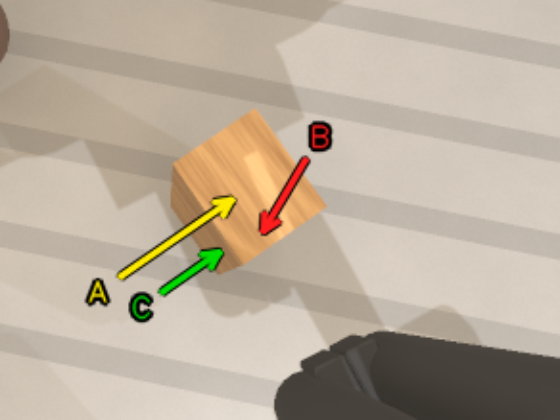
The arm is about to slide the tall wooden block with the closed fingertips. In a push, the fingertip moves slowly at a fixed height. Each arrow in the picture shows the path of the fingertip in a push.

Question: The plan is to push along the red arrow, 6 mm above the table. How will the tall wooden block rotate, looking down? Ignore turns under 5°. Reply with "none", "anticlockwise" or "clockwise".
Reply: clockwise
